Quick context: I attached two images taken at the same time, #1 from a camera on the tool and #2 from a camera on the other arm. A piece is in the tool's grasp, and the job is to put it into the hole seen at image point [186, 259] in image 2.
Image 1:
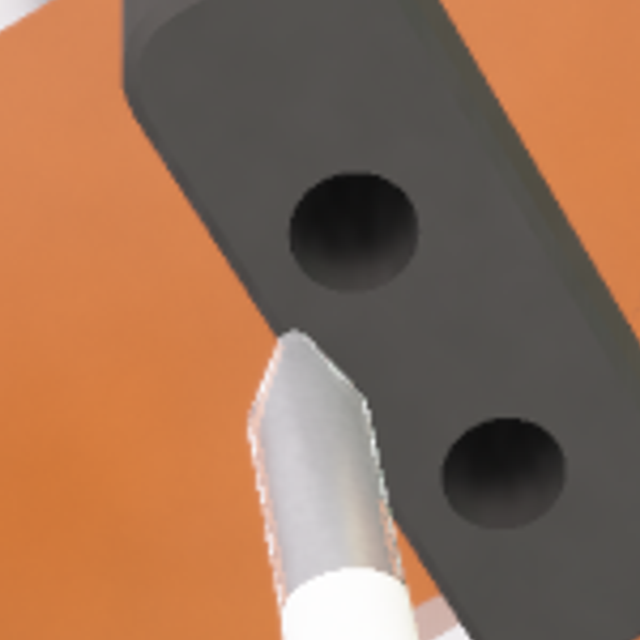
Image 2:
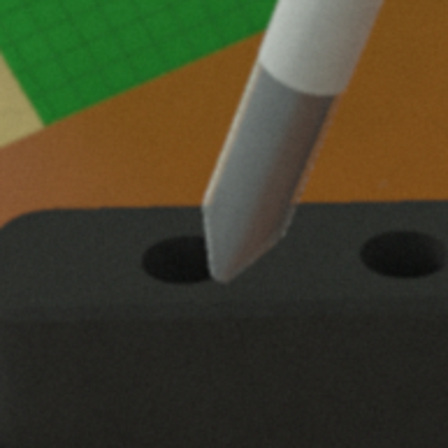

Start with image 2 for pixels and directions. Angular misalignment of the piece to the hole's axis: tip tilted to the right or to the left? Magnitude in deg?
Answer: left, 19 degrees
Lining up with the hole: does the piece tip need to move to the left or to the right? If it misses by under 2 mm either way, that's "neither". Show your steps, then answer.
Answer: Tip at (221, 275), hole at (186, 259)
Gap along the axis ≈ 2.7 mm
Pushed straight in, it lands at (222, 298)
Its miss has a component of 34.5 px to the right
Scale that way ≈ 10.03 px/mm
Offset = 34.5 / 10.03 = 3.4 mm
Answer: left
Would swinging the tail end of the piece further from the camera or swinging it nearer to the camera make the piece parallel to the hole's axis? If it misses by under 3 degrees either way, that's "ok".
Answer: further
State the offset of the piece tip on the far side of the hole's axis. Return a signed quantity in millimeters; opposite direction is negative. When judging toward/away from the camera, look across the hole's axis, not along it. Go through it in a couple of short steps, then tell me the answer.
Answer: Image 2: tip at (221, 275), hole at (186, 259)
Image 1: tip at (293, 341), hole at (354, 233)
Let g be the gap along the axis, d the offset away from image 2's camera, and s the offset to the right in image 2
s ≈ 3.4 mm
In image 2 it looks -1.7 mm out along the axis: 0.84 g + 0.54 d - 0.01 s = -1.7
In image 1 it looks -5.7 mm across the axis (right is positive): 0.92 d + 0.38 s = -5.7
Solving: g = 2.9 mm, d = -7.6 mm
Answer: -7.6
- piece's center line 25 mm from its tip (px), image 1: (346, 615)
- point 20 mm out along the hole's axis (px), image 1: (377, 353)
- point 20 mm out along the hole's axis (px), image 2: (176, 83)
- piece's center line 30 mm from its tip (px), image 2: (323, 19)
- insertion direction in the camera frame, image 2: [0.01, 0.90, 0.43]
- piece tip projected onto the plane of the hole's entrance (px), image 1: (291, 325)
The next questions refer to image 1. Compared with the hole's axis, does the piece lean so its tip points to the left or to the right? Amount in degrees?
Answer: left, 2 degrees
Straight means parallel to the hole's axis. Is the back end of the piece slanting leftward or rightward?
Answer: It slants rightward.
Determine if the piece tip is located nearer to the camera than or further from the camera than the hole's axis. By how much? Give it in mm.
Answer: further, 6.3 mm
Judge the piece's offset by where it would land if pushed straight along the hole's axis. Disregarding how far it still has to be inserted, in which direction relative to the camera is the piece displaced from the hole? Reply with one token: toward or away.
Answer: away
